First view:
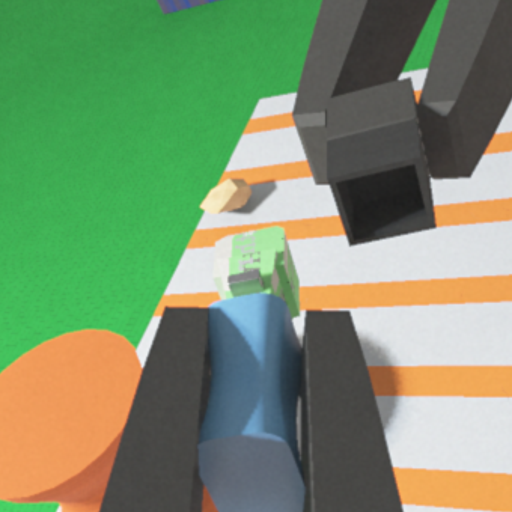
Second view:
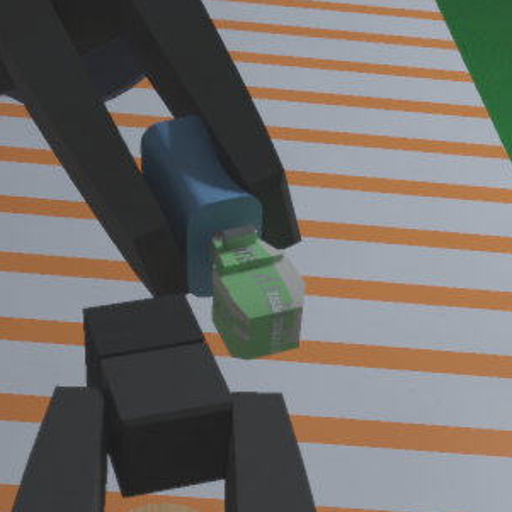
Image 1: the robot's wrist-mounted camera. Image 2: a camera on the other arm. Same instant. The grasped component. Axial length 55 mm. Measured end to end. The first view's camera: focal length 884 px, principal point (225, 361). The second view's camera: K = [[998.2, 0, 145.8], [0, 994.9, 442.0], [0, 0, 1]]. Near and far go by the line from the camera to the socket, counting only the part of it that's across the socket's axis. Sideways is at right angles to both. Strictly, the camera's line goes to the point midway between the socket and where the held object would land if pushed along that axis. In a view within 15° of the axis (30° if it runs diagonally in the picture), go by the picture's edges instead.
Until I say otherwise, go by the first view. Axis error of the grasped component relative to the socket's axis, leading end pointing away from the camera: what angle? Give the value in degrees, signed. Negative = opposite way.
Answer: 2.2
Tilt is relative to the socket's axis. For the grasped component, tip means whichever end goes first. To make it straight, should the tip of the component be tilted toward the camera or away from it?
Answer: The tip should be tilted 2.2° toward the camera.
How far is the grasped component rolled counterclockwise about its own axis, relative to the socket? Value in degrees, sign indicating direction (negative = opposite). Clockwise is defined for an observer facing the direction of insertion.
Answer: -3.2
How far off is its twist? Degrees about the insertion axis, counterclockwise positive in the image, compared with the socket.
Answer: -3.2
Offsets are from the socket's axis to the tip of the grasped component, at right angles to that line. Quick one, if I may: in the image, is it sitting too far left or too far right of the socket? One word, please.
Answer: left
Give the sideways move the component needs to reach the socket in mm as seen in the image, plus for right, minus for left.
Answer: +23 mm
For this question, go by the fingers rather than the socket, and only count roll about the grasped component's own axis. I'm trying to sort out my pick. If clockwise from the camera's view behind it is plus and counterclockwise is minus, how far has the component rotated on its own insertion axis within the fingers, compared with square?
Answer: -16.0°
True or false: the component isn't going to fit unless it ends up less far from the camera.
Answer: True
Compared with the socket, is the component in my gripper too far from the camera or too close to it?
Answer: It's too far from the camera.
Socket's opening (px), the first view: (383, 204)
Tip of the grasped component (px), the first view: (258, 250)
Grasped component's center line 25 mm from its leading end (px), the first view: (256, 340)
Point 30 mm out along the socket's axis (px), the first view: (390, 320)
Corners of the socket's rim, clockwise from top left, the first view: (335, 182), (414, 163), (429, 224), (354, 240)
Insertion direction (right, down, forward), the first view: [0.08, -0.75, 0.66]
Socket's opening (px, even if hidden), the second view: (134, 340)
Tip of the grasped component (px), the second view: (274, 333)
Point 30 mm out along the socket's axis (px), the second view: (95, 240)
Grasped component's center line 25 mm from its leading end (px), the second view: (225, 250)
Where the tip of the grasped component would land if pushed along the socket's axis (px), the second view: (275, 335)
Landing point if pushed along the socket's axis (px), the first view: (258, 248)
